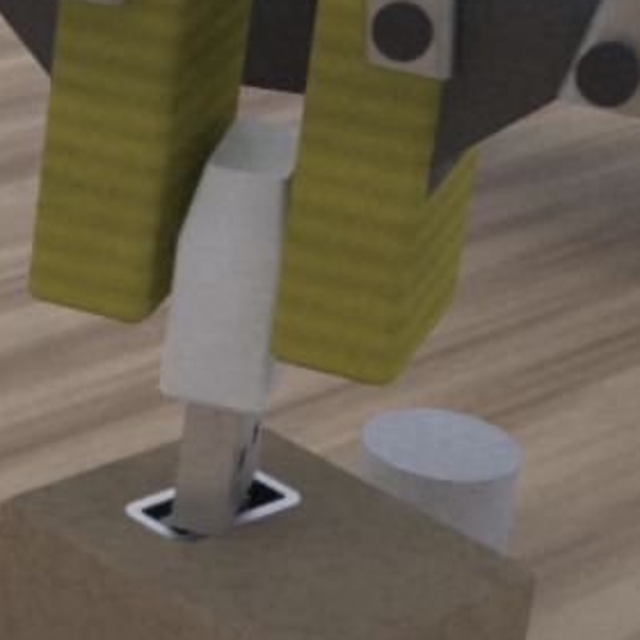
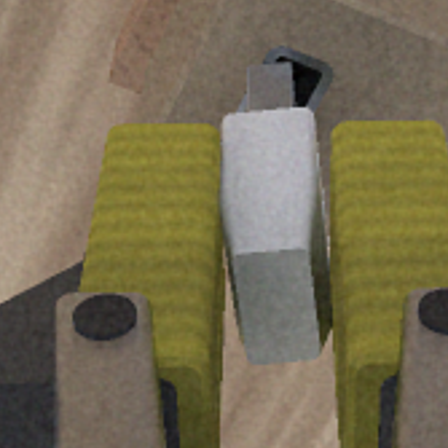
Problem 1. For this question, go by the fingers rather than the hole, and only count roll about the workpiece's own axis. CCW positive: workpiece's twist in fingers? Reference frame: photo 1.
+6°
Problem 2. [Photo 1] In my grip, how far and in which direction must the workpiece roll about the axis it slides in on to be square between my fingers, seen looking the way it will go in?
6° clockwise
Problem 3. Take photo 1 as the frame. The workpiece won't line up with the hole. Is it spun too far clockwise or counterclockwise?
It's spun 31° too far counterclockwise.
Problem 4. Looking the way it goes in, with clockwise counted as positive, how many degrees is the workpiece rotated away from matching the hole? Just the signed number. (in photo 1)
-31
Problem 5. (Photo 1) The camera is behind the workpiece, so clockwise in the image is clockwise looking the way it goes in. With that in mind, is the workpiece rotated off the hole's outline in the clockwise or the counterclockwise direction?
It's rotated off in the counterclockwise direction.
